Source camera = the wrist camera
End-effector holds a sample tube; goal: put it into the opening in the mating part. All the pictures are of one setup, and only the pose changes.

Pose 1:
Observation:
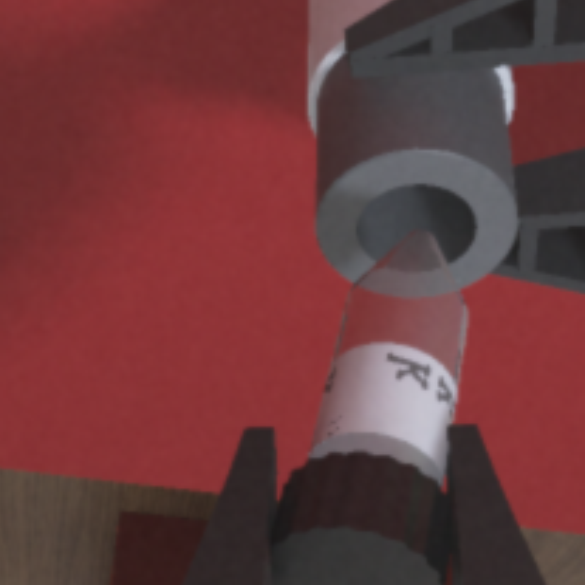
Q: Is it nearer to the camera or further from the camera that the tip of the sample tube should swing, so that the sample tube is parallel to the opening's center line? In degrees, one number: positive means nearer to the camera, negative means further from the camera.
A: +6

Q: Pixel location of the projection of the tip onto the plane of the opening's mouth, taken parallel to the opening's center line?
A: [418, 185]

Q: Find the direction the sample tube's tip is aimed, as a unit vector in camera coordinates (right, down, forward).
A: [0.15, -0.78, 0.60]

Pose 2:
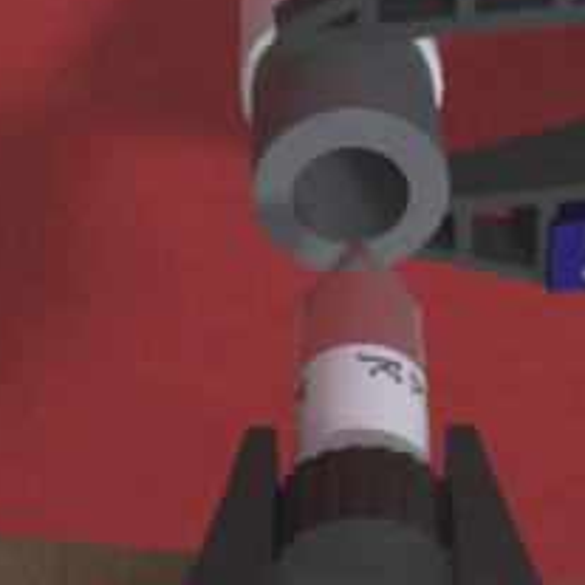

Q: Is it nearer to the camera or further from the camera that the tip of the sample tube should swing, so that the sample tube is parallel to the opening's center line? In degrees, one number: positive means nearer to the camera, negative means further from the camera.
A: +3

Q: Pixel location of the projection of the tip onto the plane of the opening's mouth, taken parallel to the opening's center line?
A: [351, 173]

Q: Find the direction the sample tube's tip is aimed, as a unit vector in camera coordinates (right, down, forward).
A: [-0.02, -0.75, 0.66]

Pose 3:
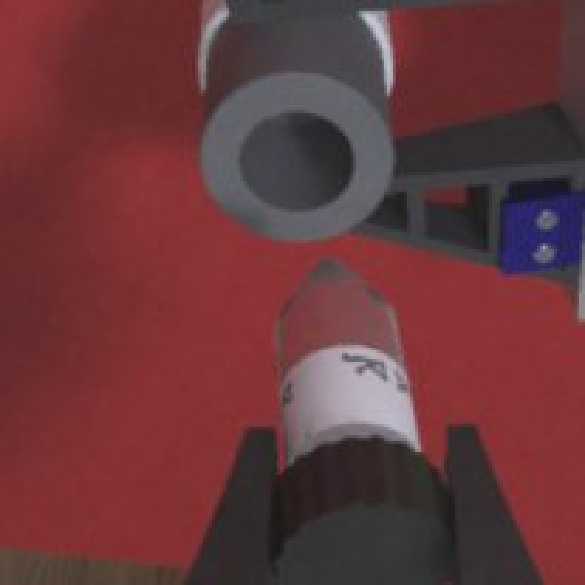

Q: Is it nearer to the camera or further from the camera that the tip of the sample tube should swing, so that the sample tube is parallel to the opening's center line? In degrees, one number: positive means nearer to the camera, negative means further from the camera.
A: +4

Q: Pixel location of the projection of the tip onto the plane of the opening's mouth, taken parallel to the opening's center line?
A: [323, 161]

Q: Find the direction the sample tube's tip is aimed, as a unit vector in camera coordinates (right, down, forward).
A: [-0.10, -0.70, 0.71]
